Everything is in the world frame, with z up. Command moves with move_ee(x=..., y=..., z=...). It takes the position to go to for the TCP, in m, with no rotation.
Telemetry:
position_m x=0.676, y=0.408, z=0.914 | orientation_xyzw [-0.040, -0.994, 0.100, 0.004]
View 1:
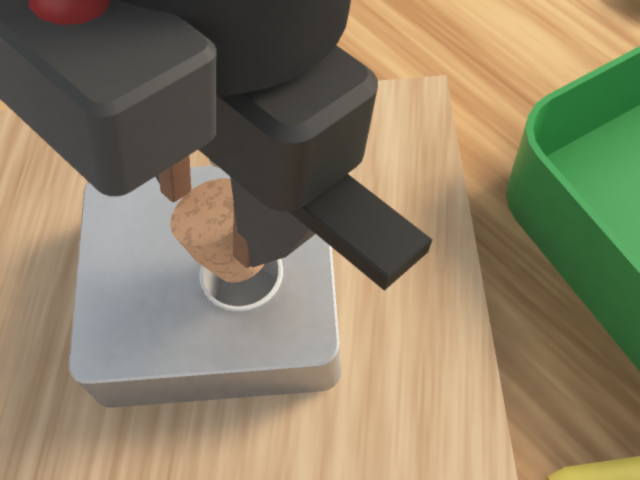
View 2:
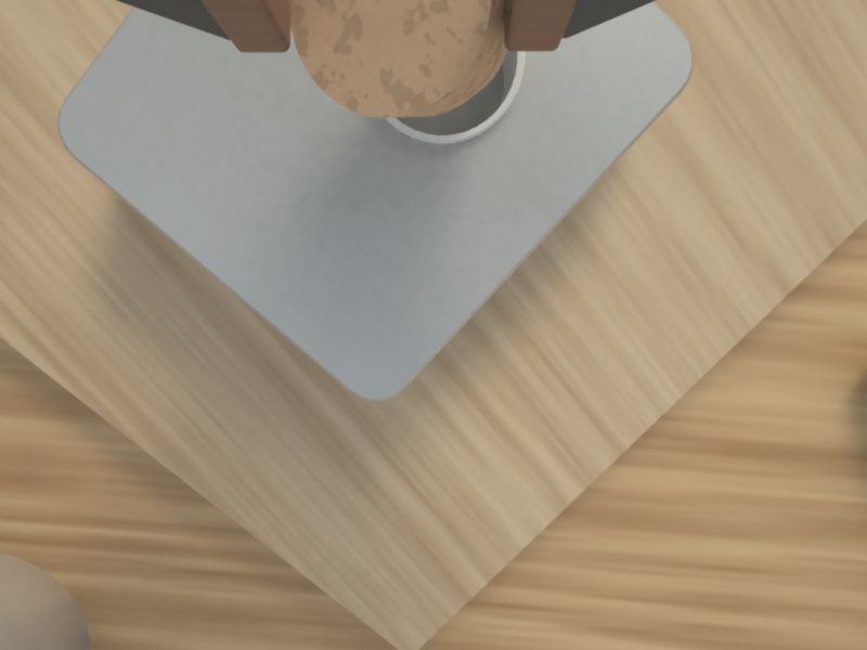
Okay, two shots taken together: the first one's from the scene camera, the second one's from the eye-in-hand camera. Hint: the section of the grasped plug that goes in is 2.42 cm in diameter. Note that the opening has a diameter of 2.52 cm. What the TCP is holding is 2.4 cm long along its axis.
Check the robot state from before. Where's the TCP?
x=0.676, y=0.408, z=0.914
